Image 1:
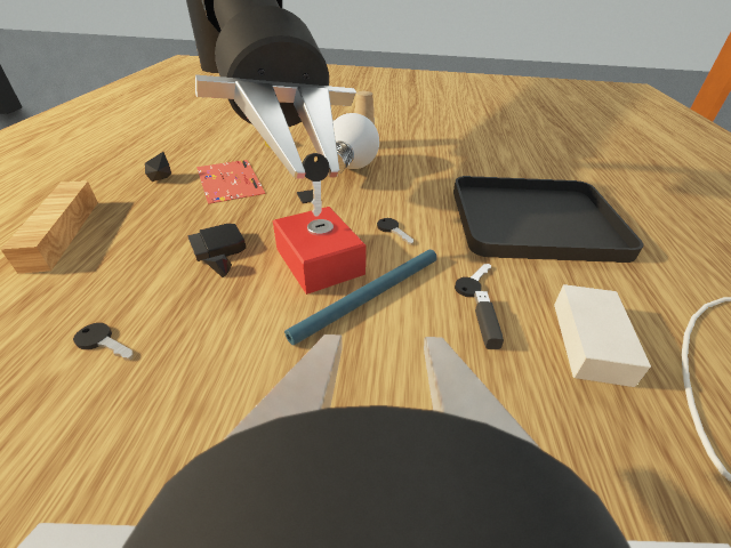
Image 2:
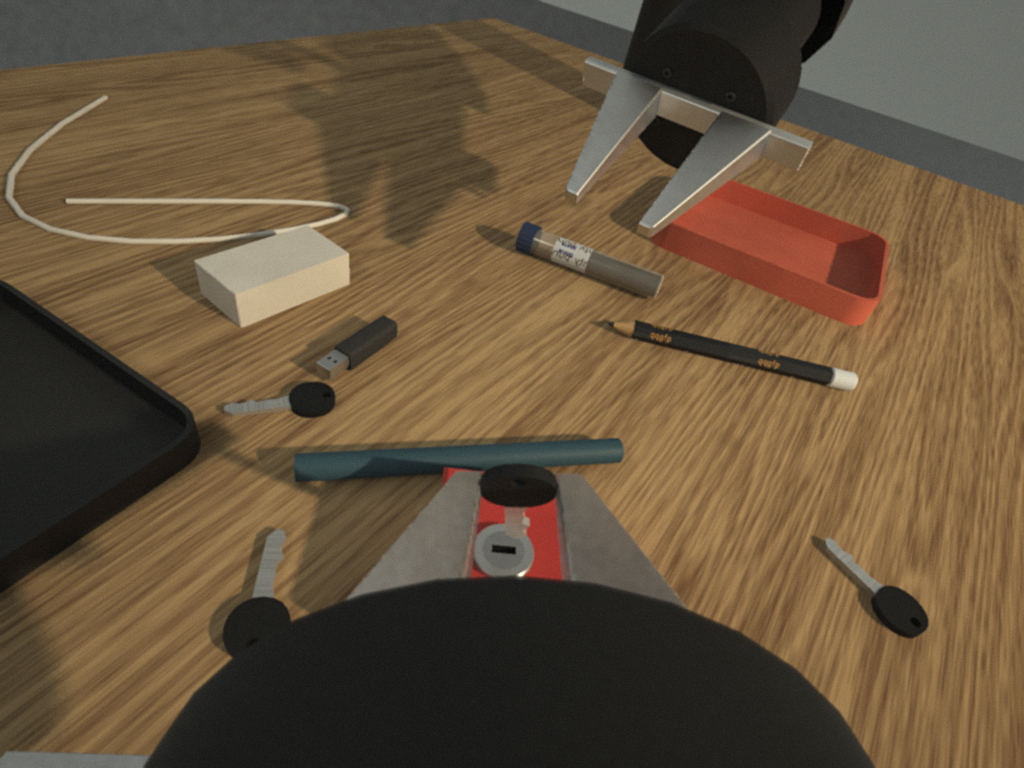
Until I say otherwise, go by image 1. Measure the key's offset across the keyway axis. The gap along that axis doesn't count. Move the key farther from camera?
Yes

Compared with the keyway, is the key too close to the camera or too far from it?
Too close

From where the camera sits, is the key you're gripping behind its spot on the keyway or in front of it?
In front

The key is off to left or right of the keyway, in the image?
Left

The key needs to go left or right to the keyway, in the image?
Right

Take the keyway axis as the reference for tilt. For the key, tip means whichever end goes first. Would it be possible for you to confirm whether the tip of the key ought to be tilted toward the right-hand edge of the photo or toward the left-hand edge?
It ought to be tilted toward the right-hand edge.

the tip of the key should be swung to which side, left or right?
right

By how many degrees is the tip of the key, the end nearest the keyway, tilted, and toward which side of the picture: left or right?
4° to the left

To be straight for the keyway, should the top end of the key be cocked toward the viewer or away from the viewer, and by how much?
Toward the viewer, 16°
